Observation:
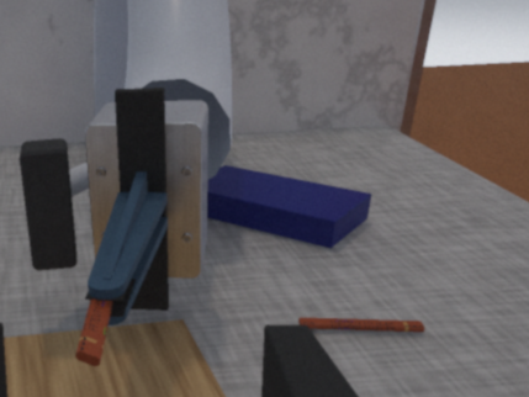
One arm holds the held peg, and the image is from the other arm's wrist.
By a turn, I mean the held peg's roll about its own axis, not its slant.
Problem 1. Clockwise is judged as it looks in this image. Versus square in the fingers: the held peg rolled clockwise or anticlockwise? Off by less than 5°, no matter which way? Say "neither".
clockwise
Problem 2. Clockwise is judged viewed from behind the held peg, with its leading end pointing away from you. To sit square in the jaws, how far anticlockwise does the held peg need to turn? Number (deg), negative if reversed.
-24.7
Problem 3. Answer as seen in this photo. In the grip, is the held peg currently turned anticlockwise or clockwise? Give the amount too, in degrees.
clockwise, 24.7°
